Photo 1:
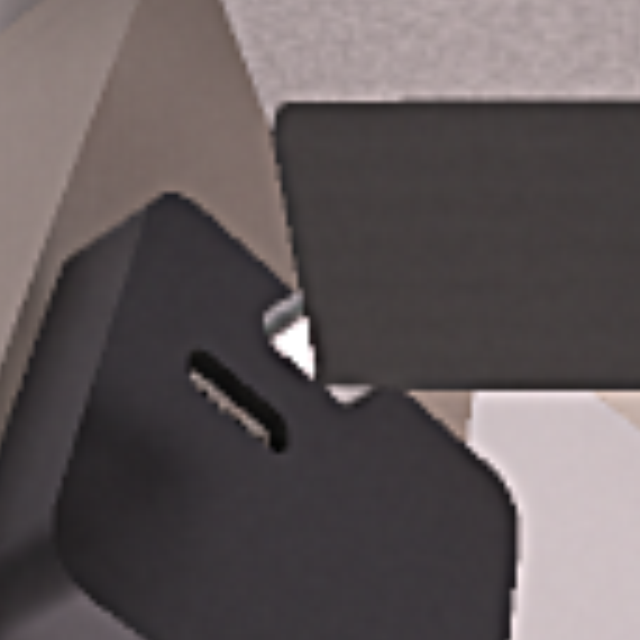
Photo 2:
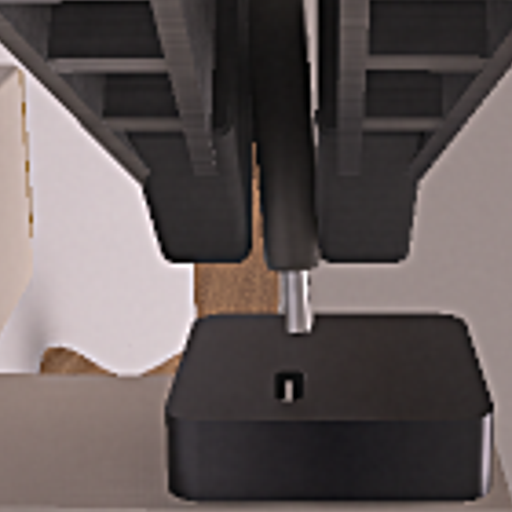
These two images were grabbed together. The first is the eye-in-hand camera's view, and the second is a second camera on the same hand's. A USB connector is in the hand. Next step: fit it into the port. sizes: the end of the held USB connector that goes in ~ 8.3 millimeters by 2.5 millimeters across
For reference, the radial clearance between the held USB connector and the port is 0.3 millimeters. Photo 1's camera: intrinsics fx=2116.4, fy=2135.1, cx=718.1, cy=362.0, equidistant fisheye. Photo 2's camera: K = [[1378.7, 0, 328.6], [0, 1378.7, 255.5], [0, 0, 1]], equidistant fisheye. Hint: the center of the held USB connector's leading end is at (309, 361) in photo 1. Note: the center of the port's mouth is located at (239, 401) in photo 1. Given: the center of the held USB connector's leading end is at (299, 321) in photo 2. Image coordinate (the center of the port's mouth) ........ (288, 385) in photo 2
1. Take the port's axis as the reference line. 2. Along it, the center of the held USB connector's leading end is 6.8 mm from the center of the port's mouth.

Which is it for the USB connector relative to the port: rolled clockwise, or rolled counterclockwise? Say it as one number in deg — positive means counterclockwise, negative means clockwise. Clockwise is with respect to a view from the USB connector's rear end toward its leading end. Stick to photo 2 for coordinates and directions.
0

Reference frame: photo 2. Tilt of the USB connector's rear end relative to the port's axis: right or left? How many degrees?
4° left

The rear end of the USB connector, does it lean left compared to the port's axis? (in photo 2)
Yes

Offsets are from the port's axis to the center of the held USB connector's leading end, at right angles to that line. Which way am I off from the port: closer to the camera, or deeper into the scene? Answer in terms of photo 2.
Closer to the camera.

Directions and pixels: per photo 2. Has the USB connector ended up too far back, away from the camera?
No
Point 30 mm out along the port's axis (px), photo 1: (630, 176)
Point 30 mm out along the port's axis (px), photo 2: (286, 86)
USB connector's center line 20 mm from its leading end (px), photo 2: (284, 121)
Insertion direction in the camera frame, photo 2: [0.00, 0.97, 0.24]
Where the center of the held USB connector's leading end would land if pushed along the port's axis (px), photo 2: (299, 387)
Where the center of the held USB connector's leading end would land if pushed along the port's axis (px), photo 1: (228, 408)
